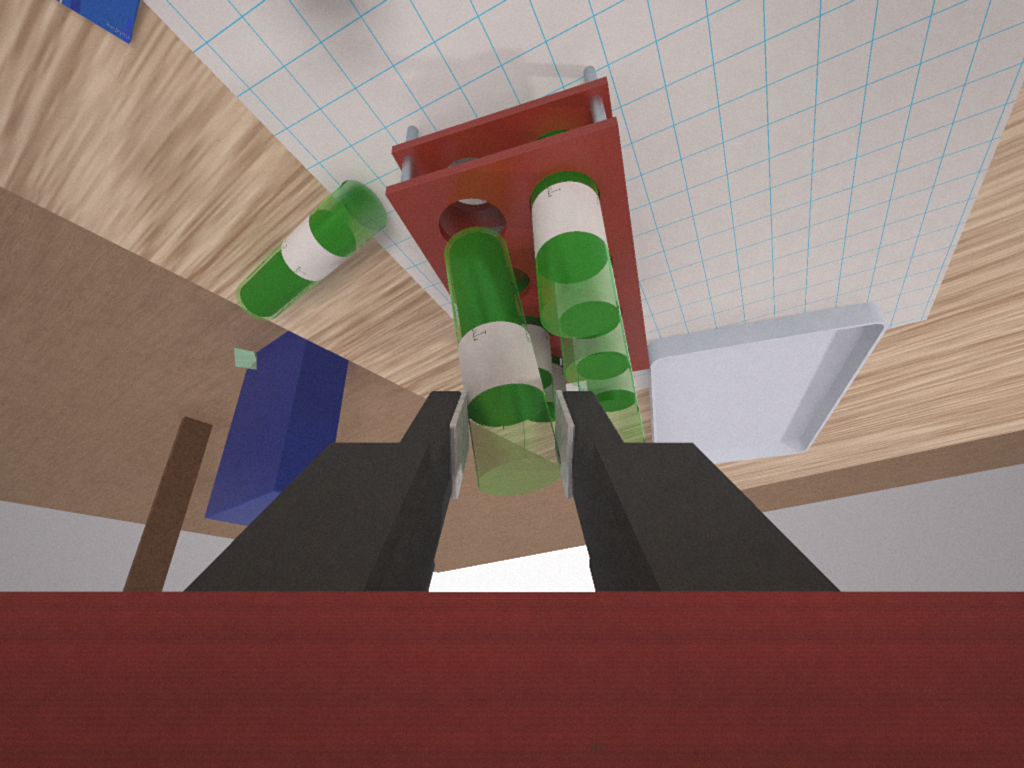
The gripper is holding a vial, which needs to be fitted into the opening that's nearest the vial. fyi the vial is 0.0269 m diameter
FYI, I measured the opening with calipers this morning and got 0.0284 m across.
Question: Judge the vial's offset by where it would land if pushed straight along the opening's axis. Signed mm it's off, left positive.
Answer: -1 mm

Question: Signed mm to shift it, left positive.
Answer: 1 mm

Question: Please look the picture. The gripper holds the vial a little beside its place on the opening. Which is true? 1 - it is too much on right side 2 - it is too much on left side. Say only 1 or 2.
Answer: 1

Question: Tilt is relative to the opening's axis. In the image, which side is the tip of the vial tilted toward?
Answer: Left

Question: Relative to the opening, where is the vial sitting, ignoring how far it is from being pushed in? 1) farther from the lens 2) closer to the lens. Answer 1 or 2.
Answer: 1

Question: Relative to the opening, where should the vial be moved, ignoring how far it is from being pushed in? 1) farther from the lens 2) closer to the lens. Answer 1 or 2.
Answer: 2

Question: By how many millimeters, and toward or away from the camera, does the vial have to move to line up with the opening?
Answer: 7 mm toward the camera.

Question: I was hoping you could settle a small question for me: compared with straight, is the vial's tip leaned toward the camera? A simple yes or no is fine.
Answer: No

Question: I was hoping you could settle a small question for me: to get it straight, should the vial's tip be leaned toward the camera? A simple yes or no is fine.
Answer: Yes

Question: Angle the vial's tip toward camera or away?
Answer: toward
